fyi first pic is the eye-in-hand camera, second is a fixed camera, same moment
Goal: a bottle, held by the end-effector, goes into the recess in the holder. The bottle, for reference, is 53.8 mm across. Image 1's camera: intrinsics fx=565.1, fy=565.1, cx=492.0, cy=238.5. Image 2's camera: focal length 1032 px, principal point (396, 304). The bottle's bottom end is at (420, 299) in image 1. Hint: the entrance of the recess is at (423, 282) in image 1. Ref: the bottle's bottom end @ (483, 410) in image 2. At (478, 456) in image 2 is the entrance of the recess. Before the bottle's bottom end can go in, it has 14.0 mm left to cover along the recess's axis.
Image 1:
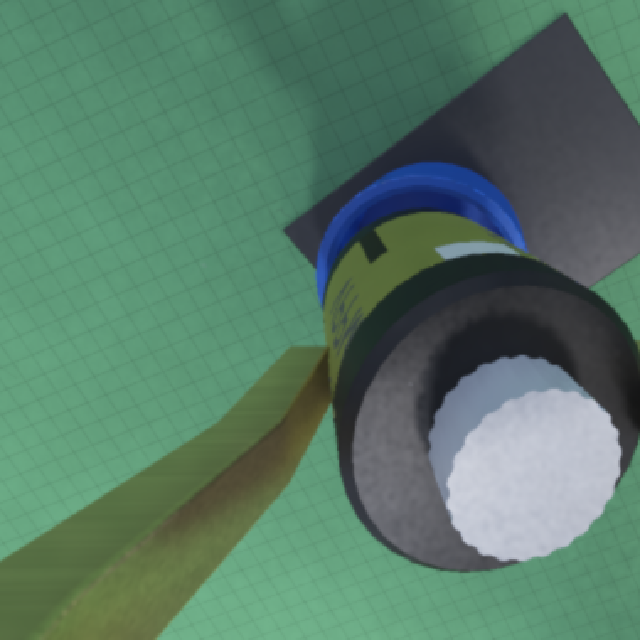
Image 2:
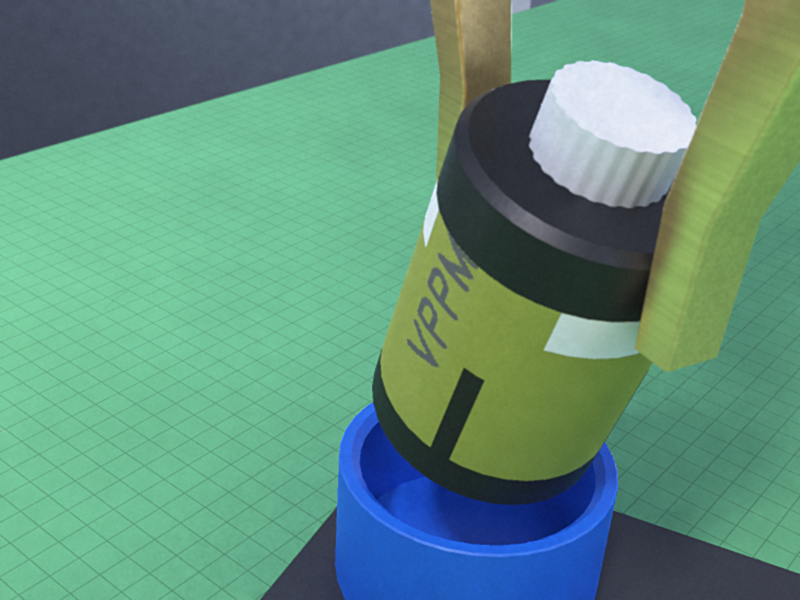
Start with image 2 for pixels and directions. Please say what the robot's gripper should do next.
Tilt the bottle's back end 12° to the left and 13° away from the viewer, pivoting on its leading end. Then guide it straight in.
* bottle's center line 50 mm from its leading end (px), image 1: (469, 372)
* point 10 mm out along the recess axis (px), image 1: (420, 293)
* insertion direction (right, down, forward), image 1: [-0.01, -0.24, 0.97]
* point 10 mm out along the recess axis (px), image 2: (482, 422)
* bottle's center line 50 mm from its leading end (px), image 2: (555, 254)
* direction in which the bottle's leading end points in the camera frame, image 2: [-0.23, 0.69, 0.69]
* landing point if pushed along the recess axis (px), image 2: (477, 458)
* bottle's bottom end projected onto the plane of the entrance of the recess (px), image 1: (426, 284)
